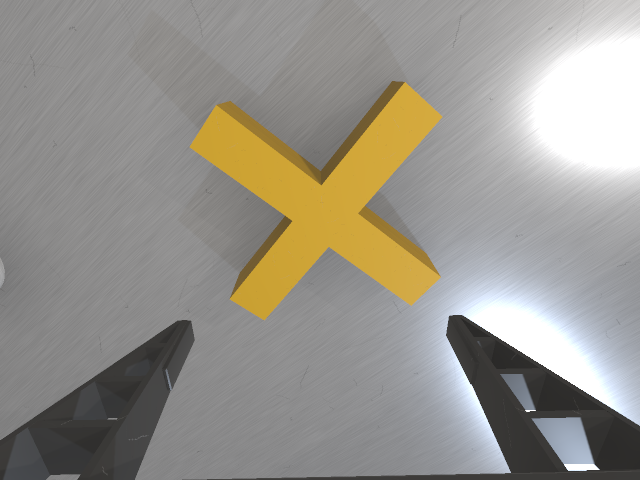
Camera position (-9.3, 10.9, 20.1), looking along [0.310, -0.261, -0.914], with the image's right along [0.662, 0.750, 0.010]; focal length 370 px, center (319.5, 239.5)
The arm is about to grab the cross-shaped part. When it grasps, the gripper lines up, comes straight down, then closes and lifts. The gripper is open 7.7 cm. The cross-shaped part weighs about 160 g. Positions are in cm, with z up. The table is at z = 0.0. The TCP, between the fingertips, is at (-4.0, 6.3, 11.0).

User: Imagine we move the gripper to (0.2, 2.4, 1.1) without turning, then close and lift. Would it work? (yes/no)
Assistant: no

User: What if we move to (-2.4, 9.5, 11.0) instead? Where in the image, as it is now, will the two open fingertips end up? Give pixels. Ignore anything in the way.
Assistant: (308, 303) and (569, 298)

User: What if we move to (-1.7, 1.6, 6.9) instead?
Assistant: (191, 361) and (360, 357)

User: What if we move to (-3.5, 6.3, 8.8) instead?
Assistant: (223, 302) and (436, 298)

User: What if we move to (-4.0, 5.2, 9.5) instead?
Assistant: (184, 321) and (407, 317)

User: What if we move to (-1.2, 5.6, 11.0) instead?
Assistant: (244, 393) and (476, 389)

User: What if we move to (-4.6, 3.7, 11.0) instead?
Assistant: (124, 363) and (367, 359)

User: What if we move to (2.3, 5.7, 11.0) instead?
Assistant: (317, 446) and (530, 442)
